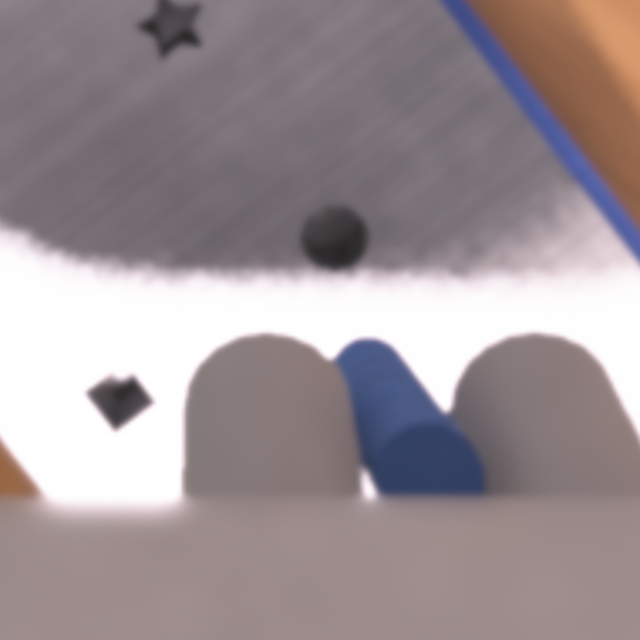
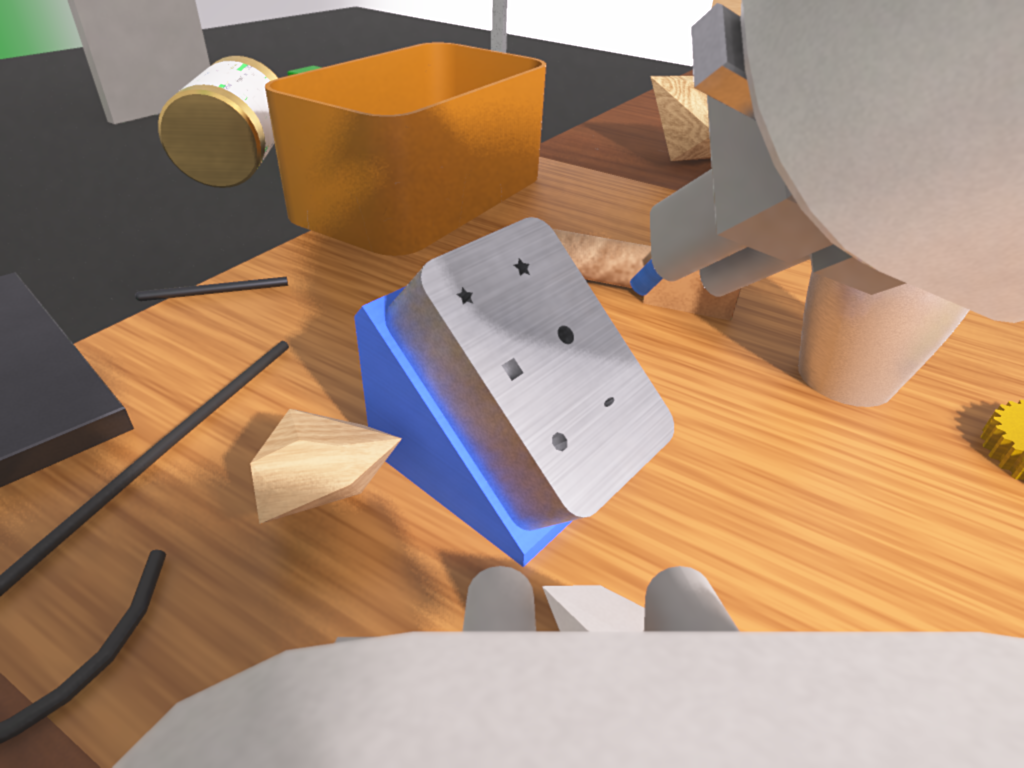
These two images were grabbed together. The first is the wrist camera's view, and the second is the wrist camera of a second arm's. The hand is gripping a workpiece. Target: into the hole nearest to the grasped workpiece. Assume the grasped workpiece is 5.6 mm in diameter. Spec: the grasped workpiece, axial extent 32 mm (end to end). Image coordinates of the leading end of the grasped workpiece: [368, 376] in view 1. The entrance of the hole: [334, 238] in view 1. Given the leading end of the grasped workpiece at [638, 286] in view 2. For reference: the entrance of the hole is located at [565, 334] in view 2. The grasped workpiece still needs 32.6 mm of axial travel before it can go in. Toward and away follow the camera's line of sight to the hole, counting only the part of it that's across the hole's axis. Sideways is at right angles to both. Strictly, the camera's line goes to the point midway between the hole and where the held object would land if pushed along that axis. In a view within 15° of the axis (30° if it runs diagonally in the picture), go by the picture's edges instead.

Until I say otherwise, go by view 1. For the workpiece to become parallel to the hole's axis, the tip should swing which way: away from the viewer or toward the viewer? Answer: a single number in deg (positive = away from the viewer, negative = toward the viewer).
-12
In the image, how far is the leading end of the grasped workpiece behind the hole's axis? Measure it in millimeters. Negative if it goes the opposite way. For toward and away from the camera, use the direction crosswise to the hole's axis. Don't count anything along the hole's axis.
-0.1
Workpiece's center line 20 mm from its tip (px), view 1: [401, 434]
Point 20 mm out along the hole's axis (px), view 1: [354, 315]
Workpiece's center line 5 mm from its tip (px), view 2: [651, 274]
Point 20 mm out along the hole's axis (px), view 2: [608, 307]
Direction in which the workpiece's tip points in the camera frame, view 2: [-0.49, 0.51, 0.70]
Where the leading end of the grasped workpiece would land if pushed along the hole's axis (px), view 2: [565, 334]
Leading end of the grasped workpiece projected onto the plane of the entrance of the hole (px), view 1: [333, 238]
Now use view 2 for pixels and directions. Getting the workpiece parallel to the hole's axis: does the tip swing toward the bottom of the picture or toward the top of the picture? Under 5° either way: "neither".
Up
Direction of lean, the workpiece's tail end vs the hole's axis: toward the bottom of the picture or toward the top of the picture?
Up
